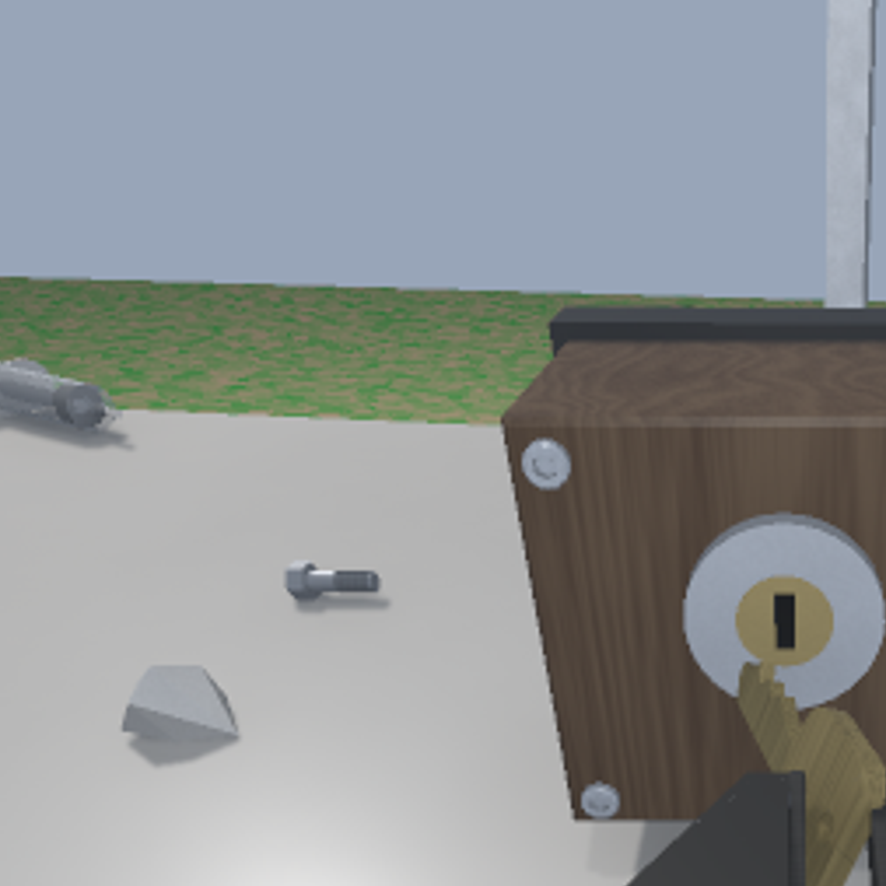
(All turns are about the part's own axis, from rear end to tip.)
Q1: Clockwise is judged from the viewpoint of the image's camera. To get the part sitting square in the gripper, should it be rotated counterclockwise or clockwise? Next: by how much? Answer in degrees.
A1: counterclockwise, 23.4°
